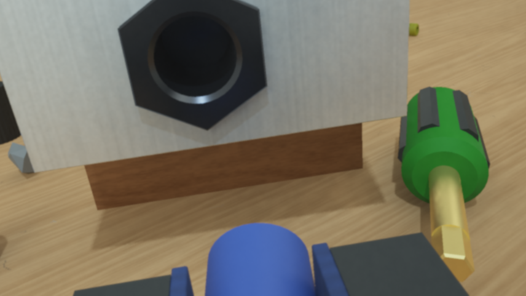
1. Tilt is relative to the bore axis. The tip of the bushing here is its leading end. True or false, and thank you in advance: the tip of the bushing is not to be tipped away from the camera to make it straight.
False
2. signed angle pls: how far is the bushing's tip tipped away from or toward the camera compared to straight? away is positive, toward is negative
-5°
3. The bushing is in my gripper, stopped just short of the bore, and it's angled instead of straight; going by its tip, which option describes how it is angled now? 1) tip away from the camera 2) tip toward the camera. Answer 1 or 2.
2
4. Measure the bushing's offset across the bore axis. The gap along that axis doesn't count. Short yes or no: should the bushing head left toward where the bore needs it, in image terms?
Yes
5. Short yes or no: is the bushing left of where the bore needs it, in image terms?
No
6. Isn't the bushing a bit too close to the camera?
No
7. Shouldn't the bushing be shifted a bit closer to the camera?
Yes
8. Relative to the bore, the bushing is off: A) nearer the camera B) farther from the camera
B
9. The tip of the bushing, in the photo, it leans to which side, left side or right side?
right
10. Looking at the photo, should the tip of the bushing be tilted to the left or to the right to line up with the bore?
To the left.
